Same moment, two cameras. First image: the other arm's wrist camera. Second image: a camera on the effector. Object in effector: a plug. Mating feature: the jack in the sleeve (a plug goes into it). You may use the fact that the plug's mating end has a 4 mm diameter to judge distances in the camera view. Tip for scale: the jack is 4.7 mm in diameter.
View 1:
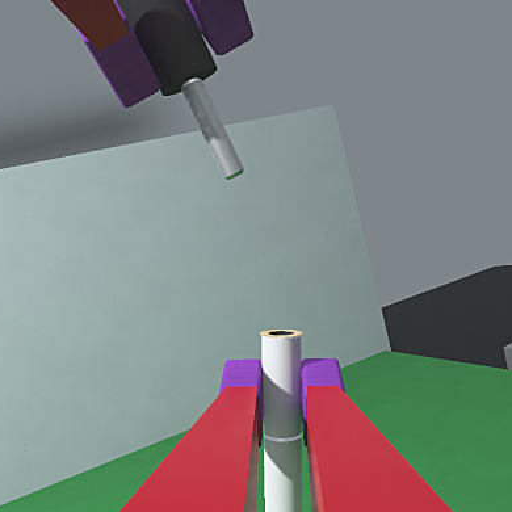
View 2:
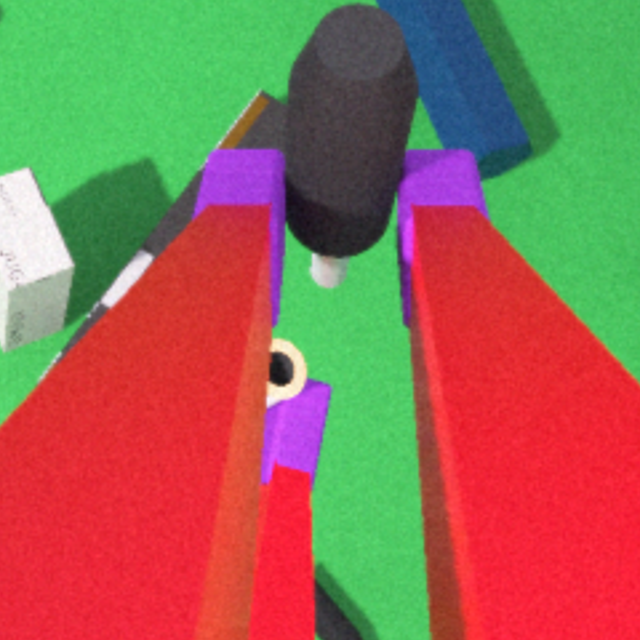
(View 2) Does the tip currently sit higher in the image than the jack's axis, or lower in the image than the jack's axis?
Higher
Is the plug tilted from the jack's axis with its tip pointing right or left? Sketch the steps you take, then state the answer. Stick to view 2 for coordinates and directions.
Tip at (328, 272)
30 mm back along its center line: (344, 153)
If it were straight, that would be at (478, 166)
The difference has a component of 121.6 px left
At about 9.67 px/mm, that's 121.6 / 9.67 = 12.6 mm
Its tail end leans asin(12.6 / 30) = 25° that way, so its tip points right
Answer: Right
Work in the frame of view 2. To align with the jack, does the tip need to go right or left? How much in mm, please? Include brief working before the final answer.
Tip at (328, 272), jack at (279, 368)
Gap along the axis ≈ 28.7 mm
Pushed straight in, it lands at (226, 345)
Its miss has a component of 54.2 px left
Scale that way ≈ 7.12 px/mm
Offset = 54.2 / 7.12 = 7.6 mm
Answer: Right, 7.6 mm
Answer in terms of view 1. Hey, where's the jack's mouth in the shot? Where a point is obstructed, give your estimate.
(281, 333)
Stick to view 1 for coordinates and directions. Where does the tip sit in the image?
(235, 176)
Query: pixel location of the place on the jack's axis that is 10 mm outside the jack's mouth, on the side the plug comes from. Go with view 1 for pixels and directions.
(280, 279)
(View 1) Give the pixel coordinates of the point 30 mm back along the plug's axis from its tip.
(158, 14)
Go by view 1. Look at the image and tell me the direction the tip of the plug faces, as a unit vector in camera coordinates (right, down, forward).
[0.43, 0.88, 0.19]
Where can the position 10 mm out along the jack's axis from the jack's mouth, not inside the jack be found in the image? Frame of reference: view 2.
(313, 347)
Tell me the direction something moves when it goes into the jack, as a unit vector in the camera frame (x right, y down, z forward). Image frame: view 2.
[-0.46, 0.45, 0.77]
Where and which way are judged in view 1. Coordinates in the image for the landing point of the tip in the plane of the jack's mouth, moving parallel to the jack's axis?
(239, 332)
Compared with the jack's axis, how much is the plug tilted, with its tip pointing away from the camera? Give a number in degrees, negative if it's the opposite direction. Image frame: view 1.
3
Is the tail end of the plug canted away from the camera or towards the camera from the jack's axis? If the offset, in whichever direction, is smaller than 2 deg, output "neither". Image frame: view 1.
Towards
